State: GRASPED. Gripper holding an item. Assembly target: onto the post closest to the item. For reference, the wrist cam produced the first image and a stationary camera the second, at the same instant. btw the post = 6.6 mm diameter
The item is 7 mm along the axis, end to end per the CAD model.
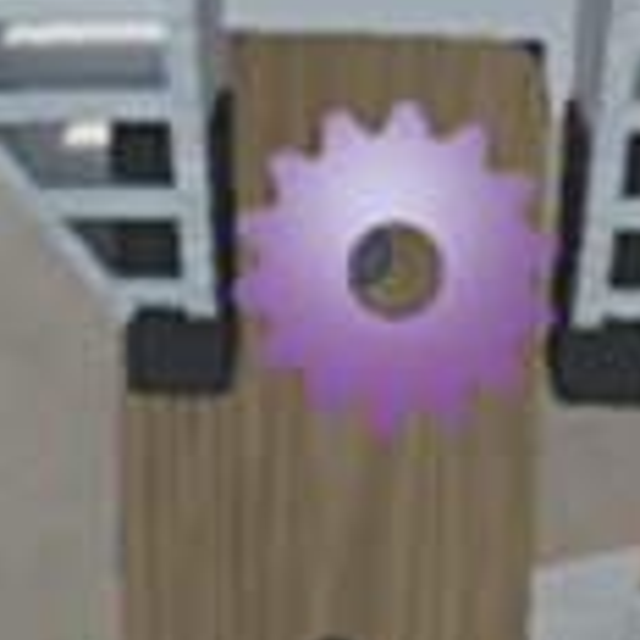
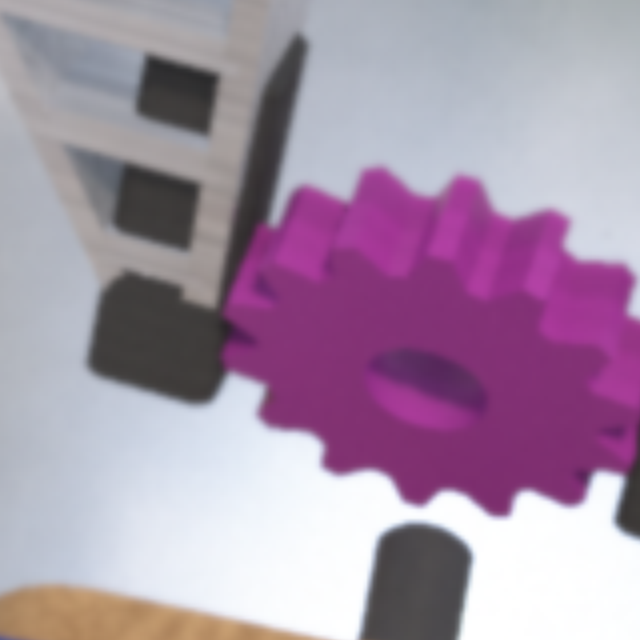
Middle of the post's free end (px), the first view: (361, 254)
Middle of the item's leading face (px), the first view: (394, 266)
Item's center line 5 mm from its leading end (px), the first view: (395, 268)
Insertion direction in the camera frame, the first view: [-0.06, -0.21, 0.98]
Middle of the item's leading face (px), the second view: (425, 389)
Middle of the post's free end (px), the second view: (426, 543)
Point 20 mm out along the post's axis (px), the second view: (470, 299)
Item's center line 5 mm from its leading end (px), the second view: (445, 332)
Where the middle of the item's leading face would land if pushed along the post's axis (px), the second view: (396, 542)
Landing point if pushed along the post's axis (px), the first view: (379, 260)

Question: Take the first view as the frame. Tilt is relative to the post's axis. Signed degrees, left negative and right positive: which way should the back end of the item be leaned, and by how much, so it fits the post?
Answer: +7°

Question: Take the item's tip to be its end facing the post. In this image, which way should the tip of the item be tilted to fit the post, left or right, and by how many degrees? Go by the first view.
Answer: Left, 7 degrees

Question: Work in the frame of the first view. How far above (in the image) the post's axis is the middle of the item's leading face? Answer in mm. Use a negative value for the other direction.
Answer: -0.6
